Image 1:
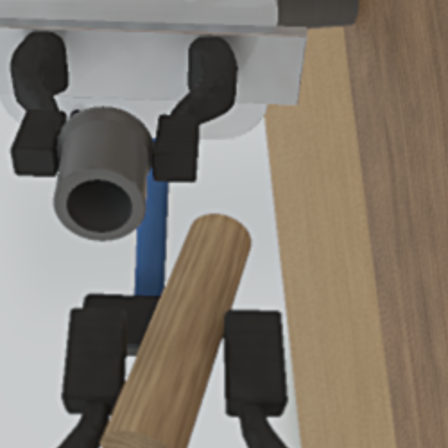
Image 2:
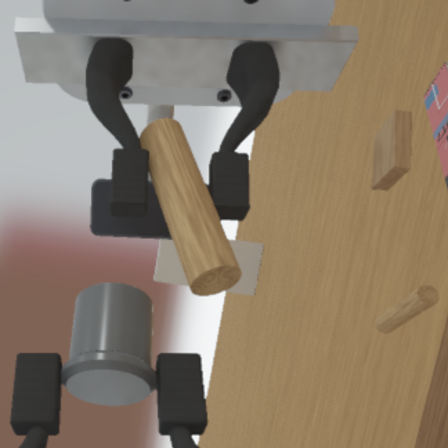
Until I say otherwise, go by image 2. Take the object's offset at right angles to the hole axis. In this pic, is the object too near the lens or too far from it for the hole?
Too near
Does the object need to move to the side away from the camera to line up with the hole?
Yes
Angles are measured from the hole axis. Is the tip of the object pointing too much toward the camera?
No
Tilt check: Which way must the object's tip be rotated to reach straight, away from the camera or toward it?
The tip must be rotated 4.3° toward the camera.
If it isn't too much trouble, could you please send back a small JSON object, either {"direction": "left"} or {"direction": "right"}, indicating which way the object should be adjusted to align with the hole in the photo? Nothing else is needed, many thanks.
{"direction": "left"}
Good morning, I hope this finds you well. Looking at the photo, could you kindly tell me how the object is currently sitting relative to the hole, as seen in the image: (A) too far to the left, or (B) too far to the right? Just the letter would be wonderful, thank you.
B
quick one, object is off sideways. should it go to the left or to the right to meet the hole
to the left
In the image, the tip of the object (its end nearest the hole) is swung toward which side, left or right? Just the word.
right
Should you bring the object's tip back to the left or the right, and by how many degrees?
The left, 16.2°
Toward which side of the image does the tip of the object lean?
Right
